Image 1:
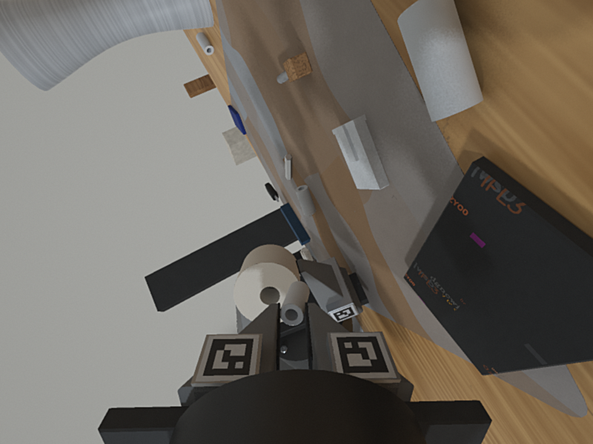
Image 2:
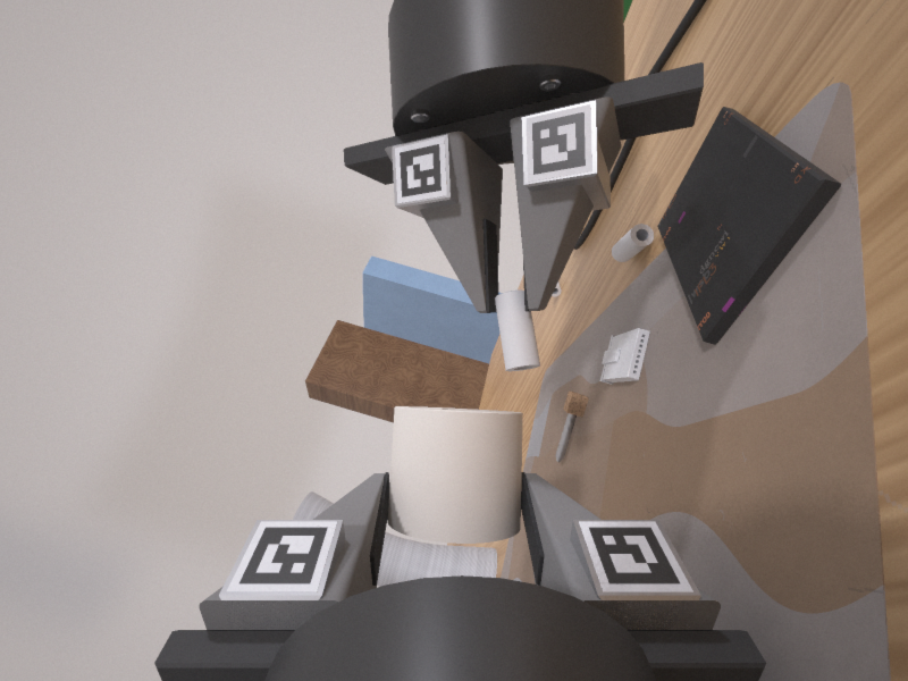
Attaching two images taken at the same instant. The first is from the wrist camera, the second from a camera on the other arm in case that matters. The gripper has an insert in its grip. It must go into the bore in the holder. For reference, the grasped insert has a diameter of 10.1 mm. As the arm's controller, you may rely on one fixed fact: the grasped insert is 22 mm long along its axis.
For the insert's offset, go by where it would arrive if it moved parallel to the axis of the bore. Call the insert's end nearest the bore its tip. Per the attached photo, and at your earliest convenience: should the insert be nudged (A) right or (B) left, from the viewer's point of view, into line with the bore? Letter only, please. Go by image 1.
B

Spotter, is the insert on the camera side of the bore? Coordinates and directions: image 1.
Yes

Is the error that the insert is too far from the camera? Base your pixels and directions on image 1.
No

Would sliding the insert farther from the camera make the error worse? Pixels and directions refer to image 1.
No

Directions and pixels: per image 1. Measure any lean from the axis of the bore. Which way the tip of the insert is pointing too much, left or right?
It points too much to the right.

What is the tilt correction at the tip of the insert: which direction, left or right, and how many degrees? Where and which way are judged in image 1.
Left, 11°

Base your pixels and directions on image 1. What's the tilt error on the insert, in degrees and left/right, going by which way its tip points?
11° right
